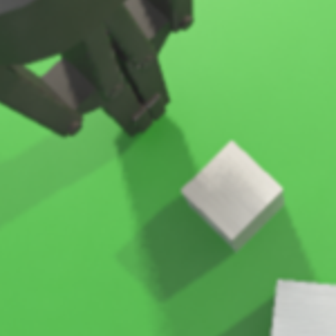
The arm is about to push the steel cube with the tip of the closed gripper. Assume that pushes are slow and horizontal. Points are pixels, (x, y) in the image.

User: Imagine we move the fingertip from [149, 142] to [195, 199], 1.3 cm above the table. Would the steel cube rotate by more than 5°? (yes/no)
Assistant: yes
